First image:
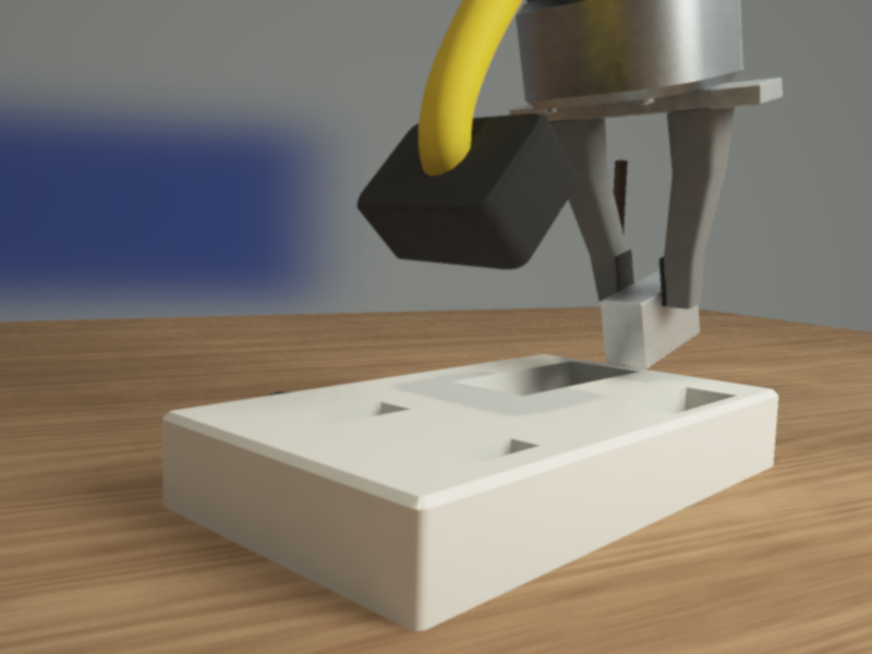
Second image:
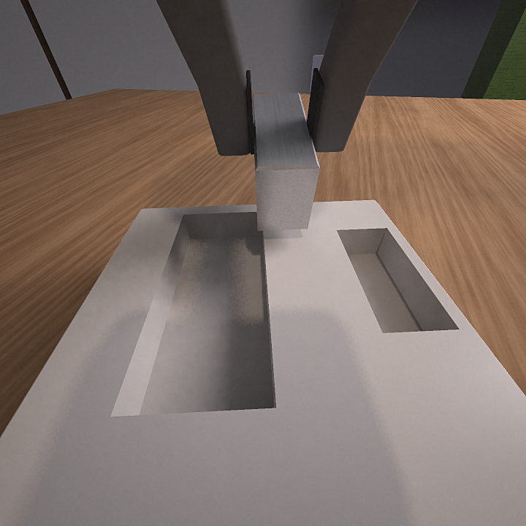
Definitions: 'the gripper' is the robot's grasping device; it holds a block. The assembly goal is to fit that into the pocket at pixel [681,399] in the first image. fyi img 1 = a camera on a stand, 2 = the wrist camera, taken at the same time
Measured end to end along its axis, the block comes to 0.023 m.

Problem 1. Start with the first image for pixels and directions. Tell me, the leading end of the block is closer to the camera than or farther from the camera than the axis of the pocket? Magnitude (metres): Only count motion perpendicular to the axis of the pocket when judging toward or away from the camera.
Farther, 0.0423 m
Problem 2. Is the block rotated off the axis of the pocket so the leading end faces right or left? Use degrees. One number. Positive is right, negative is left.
+7
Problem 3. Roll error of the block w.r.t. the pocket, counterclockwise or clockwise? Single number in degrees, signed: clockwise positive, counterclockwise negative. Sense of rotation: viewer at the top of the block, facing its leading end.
0
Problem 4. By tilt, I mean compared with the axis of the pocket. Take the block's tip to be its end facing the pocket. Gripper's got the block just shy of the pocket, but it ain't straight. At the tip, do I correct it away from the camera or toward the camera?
Toward
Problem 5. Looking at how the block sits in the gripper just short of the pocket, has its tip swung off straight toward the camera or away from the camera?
Its tip has swung 13° away from the camera.
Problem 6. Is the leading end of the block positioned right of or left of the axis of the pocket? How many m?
Left, 0.0096 m
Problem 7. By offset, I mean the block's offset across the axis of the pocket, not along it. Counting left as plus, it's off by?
9.6 mm
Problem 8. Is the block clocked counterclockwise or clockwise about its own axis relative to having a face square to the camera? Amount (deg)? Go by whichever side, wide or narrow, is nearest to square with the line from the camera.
Clockwise, 30°
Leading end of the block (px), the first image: [654, 348]
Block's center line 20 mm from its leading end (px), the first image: [650, 294]
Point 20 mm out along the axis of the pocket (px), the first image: [685, 334]
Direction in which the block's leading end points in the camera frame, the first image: [0.15, 0.95, 0.29]
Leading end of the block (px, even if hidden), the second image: [277, 190]
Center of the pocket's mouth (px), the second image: [385, 269]
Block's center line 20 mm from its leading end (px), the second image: [280, 135]
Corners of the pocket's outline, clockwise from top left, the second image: [336, 230], [387, 228], [459, 329], [382, 333]
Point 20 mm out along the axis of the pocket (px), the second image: [411, 207]
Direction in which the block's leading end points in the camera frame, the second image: [0.01, 0.55, 0.83]
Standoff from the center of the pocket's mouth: 0.0093 m
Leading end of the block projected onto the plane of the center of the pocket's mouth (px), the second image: [277, 212]
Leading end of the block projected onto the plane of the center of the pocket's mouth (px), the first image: [652, 374]
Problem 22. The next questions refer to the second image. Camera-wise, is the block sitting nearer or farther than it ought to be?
farther
